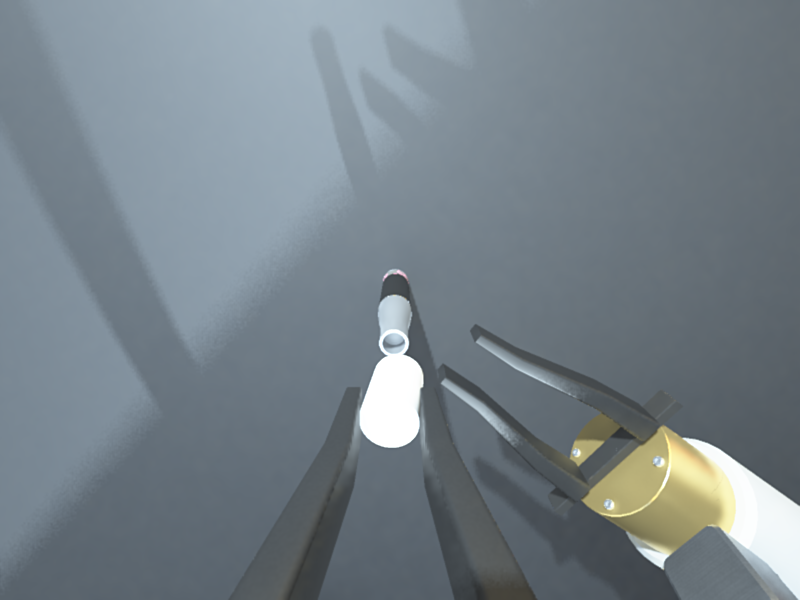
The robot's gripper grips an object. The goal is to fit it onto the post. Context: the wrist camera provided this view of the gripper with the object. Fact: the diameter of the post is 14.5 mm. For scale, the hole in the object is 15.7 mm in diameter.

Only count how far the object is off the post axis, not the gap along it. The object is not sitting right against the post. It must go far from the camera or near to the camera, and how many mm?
Far from the camera, by 6 mm.
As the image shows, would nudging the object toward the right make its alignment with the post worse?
Yes
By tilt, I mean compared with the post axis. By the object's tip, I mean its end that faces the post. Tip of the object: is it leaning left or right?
Right.
